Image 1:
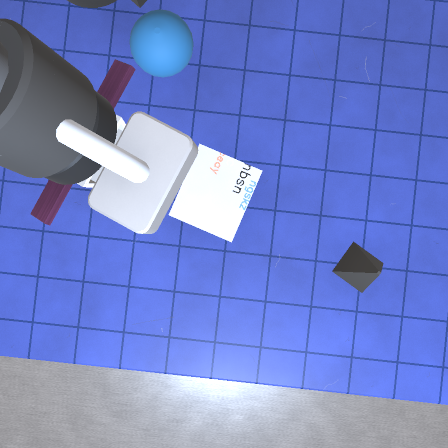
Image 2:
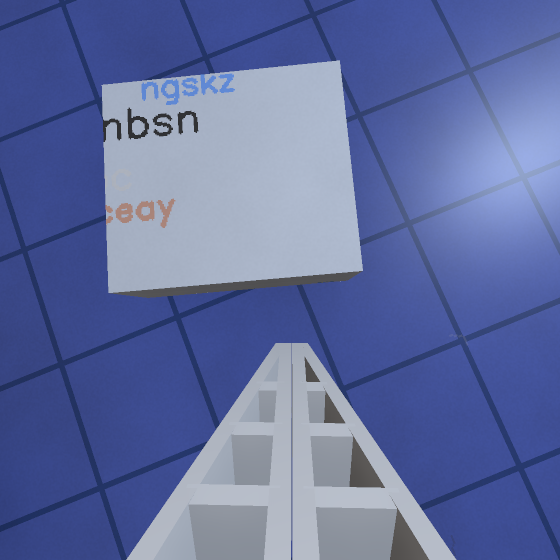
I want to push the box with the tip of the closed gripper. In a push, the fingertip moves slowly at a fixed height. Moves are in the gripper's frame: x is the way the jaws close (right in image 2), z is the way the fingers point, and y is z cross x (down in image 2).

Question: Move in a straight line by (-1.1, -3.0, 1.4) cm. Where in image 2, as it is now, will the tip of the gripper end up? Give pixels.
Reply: (254, 248)

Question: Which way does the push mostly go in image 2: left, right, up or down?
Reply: up

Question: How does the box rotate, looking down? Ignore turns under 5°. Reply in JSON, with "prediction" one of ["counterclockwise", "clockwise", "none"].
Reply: {"prediction": "none"}

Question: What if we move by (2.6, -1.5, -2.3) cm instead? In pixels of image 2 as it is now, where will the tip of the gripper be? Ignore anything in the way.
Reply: (428, 372)

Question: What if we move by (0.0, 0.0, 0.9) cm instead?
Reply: (291, 350)

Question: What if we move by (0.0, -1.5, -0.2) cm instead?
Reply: (291, 322)
